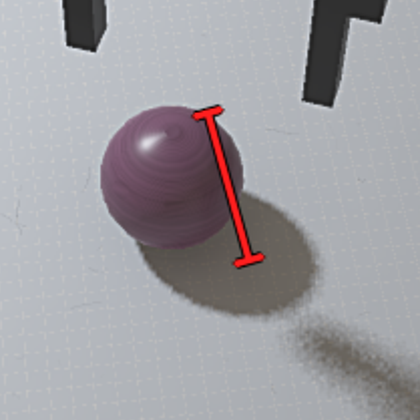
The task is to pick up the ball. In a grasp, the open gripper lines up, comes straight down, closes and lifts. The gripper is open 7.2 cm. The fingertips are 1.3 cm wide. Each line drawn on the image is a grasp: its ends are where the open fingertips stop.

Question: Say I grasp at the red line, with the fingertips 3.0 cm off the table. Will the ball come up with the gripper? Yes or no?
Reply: No
